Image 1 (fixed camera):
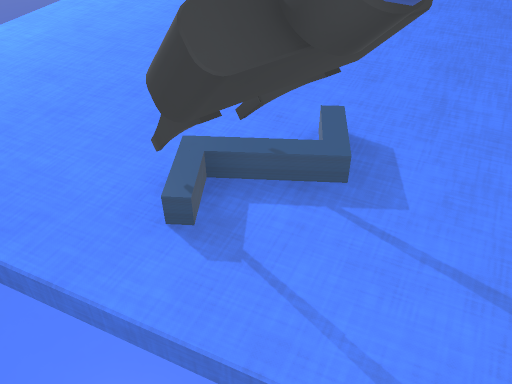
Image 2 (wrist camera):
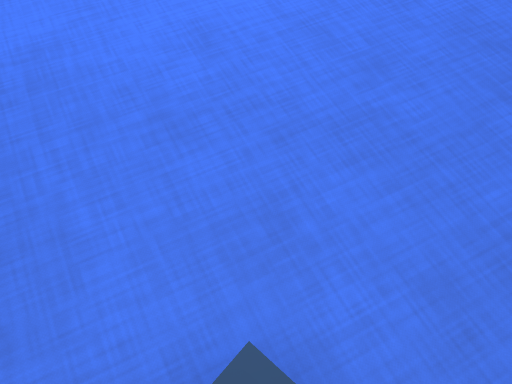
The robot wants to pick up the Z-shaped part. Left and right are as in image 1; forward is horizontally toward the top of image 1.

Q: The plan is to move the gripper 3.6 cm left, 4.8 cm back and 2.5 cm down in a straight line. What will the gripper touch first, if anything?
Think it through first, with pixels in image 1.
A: Path of the gripper's tip: (199, 129) to (147, 192)
Height above the table: 4.6 cm to 2.1 cm
After 5.2 cm, a finger hits the Z-shaped part at (200, 161).
Answer: The Z-shaped part
